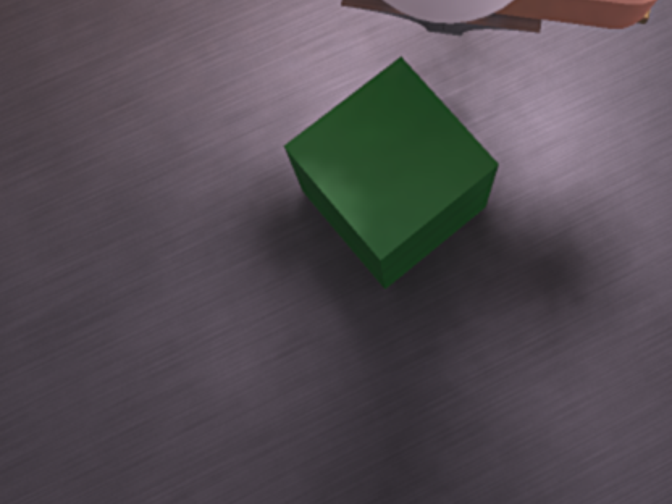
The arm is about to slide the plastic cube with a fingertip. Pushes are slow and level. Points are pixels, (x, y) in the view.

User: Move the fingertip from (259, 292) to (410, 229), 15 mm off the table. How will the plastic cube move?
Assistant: It slides, and turns counterclockwise by about 40° (seen from above).

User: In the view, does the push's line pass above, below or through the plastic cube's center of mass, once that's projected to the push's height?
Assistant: Below it

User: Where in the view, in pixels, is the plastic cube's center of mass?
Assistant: (392, 178)

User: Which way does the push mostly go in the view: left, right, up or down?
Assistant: right
